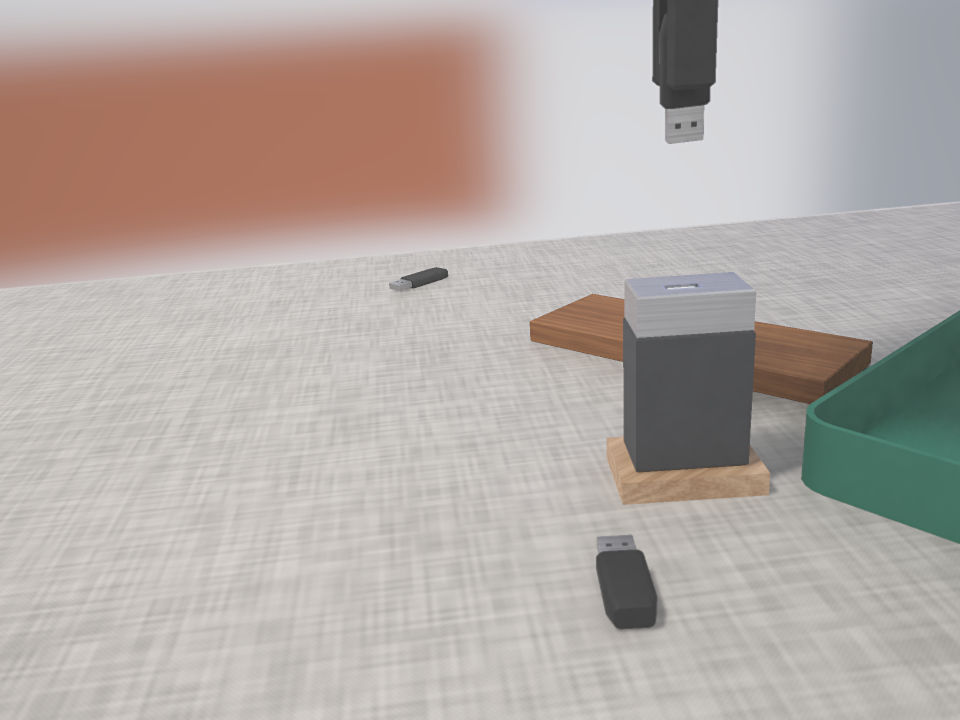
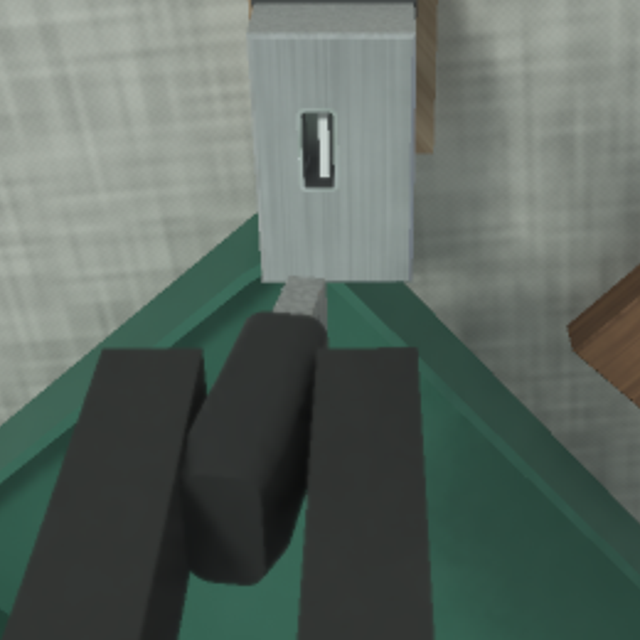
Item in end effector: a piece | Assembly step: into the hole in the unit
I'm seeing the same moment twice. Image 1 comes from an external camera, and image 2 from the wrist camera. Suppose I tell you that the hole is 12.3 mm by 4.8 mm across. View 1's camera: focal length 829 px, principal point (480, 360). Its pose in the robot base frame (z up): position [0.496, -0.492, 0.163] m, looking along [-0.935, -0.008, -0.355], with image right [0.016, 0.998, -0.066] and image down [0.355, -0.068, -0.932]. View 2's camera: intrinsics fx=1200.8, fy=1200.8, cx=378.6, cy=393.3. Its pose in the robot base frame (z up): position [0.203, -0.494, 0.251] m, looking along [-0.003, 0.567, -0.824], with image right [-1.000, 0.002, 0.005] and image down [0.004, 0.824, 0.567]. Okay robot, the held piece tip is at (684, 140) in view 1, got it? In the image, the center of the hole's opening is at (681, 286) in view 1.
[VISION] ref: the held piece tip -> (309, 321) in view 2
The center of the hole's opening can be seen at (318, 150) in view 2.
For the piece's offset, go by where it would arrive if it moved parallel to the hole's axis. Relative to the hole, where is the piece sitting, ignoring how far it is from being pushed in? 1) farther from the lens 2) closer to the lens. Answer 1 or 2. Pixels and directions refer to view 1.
1
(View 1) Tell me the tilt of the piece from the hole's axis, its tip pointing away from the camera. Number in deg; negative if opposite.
+9
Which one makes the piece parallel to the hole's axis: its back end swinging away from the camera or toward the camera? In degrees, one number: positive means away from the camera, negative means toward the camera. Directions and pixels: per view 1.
+9
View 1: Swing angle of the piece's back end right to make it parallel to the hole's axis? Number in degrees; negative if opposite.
+1
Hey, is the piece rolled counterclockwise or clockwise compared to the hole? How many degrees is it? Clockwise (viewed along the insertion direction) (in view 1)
0°
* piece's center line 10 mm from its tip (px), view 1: (684, 110)
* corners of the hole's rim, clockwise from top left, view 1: (663, 285), (697, 283), (700, 286), (666, 289)
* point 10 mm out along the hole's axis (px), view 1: (682, 258)
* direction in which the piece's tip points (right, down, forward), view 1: [0.11, 0.87, 0.49]
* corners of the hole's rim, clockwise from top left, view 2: (300, 112), (332, 112), (334, 188), (303, 188)
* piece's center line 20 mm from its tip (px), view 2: (272, 412)
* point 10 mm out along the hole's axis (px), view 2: (315, 178)
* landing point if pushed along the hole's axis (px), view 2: (323, 150)
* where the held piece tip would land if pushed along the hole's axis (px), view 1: (681, 285)
